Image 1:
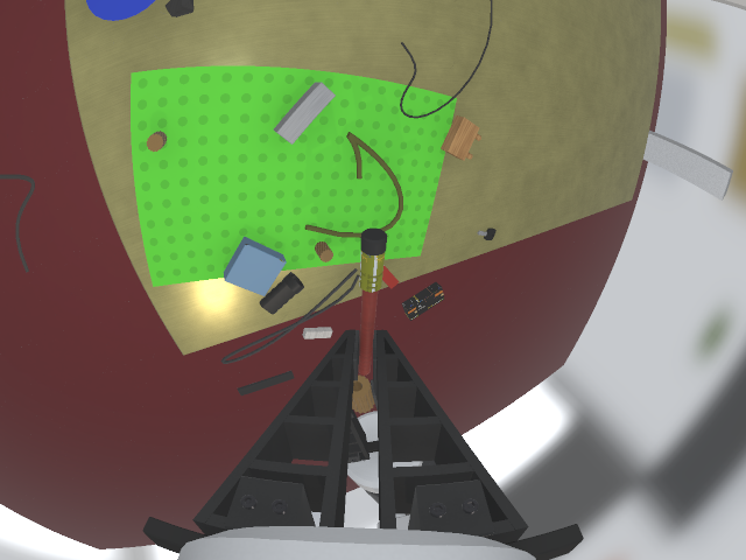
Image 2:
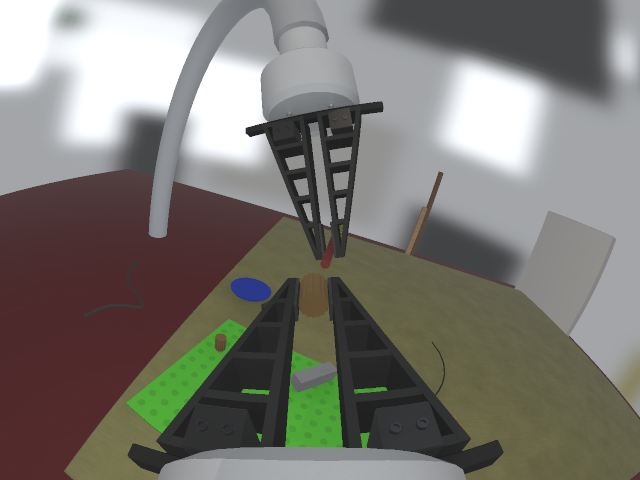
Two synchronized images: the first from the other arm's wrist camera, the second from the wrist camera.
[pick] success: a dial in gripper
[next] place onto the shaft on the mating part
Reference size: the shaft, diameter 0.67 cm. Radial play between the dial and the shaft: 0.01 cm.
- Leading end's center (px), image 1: (356, 386)
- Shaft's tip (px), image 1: (364, 370)
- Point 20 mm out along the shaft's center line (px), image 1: (363, 388)
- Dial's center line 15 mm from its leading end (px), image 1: (360, 397)
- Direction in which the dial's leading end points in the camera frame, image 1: [-0.13, -0.73, -0.67]
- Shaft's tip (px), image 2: (325, 264)
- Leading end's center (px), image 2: (313, 284)
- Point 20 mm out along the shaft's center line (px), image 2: (319, 278)
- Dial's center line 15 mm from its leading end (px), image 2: (313, 297)
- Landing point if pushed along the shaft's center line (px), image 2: (320, 267)
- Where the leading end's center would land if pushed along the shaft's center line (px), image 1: (357, 366)

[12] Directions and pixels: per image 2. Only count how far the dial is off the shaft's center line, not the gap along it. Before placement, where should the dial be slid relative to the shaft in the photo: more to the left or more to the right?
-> It should be slid more to the right.

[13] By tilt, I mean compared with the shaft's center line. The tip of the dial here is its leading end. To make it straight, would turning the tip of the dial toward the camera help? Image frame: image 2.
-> Yes

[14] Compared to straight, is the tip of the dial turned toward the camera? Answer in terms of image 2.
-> No

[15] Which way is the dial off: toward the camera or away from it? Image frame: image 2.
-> Away from the camera, 3.9 mm.

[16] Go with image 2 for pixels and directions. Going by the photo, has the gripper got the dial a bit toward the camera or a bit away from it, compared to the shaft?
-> A bit away from the camera, 3.9 mm.

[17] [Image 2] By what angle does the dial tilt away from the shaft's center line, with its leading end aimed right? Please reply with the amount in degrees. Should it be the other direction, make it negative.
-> -10

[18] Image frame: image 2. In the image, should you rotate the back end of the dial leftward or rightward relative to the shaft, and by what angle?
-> Leftward, 10°
